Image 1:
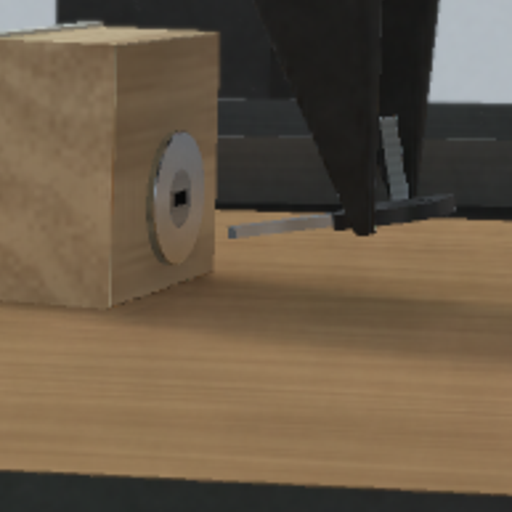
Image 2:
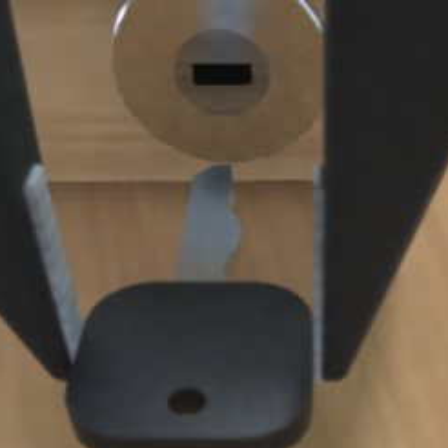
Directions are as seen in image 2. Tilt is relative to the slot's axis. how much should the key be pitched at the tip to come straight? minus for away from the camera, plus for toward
+10°

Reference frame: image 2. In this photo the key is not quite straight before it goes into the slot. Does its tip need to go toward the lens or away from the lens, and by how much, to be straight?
Toward the lens, 10°

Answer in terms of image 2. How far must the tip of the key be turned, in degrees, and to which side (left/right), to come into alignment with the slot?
2 degrees, left

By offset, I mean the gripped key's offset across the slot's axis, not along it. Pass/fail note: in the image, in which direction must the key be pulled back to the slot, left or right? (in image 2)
Left

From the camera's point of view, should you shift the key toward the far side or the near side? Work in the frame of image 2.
The near side

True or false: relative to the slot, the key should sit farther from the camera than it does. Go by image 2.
False

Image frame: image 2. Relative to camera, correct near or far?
Near
